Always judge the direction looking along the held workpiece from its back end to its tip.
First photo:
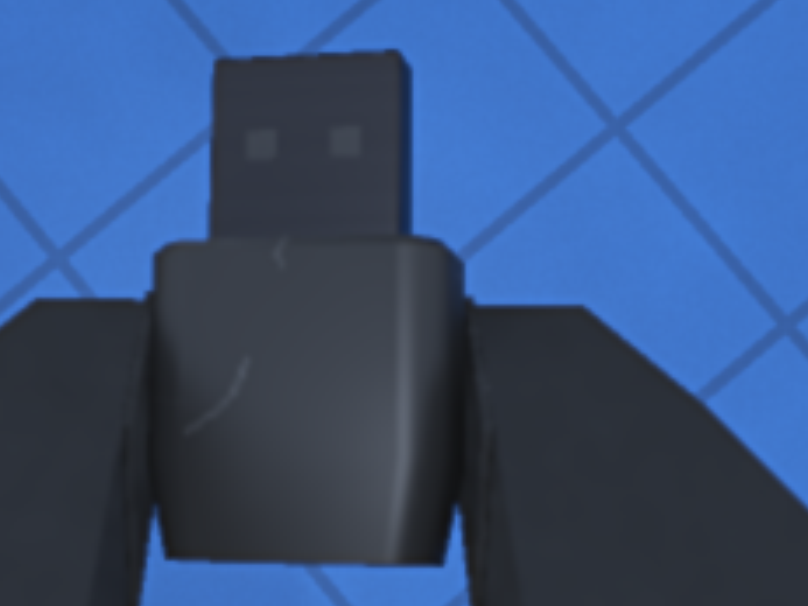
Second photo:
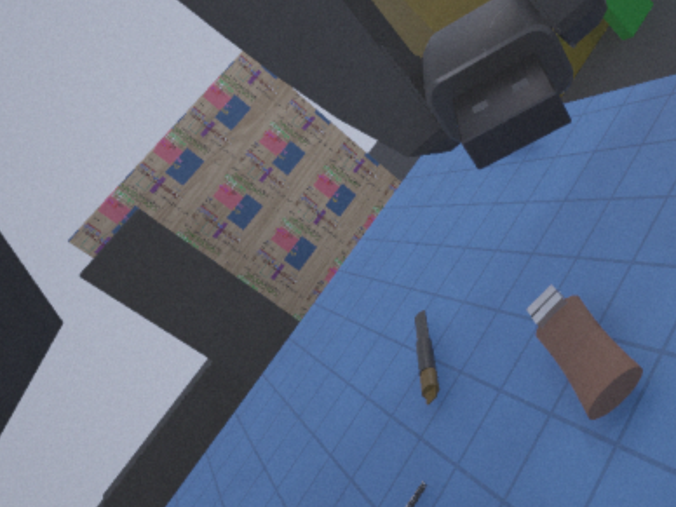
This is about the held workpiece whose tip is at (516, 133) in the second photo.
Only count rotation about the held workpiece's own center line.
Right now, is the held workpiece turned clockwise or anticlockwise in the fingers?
anticlockwise
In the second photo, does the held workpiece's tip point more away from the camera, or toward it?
toward
